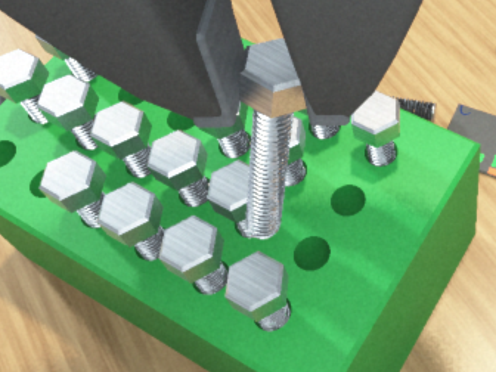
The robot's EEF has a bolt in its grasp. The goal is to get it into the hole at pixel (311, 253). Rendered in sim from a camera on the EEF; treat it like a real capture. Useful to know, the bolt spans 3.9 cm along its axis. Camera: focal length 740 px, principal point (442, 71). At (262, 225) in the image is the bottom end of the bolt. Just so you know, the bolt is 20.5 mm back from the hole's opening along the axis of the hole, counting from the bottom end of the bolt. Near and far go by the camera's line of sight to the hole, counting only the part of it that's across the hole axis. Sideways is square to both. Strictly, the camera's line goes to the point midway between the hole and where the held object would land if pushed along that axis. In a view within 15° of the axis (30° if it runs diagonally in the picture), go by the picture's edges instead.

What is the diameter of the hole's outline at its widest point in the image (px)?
38 px
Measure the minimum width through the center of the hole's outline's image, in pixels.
33 px
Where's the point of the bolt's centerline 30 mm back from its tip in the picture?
(273, 107)
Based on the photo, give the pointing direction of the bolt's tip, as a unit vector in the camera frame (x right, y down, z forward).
[-0.22, 0.71, 0.67]
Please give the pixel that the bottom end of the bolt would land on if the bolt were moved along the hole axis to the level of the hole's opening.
(284, 271)
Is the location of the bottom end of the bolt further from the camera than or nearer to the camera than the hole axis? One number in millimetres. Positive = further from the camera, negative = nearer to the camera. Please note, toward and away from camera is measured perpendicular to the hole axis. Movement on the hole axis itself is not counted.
-1.1
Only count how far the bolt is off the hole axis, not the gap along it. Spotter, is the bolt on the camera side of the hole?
Yes
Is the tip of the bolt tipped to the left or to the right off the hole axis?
Left
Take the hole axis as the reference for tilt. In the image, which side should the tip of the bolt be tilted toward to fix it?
Right
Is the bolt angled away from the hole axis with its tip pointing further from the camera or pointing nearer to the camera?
Nearer
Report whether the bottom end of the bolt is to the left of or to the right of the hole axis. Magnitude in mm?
Left, 6.1 mm
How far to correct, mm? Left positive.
-6.1 mm
